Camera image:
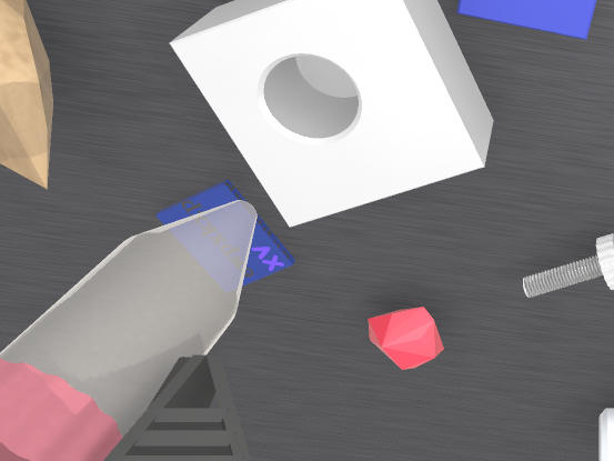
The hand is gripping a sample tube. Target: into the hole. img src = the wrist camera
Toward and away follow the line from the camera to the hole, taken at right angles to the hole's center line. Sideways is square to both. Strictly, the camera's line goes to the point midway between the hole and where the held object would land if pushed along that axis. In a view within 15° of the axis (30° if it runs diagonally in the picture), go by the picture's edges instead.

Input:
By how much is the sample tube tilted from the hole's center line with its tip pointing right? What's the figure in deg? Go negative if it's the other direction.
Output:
+7
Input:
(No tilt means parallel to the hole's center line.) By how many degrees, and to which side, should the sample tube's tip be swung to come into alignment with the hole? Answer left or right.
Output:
7 degrees, left
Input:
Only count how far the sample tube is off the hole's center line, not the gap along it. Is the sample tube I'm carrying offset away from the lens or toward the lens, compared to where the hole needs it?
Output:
It's offset toward the lens.
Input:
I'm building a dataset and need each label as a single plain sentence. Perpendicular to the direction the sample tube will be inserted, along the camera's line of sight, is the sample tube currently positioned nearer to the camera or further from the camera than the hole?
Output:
It is positioned nearer to the camera.
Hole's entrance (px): [309, 100]
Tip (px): [243, 211]
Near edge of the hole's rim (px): [333, 66]
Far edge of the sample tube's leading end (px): [237, 220]
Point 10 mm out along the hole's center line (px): [293, 123]
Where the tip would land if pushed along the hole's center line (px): [329, 87]
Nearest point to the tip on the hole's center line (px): [218, 228]
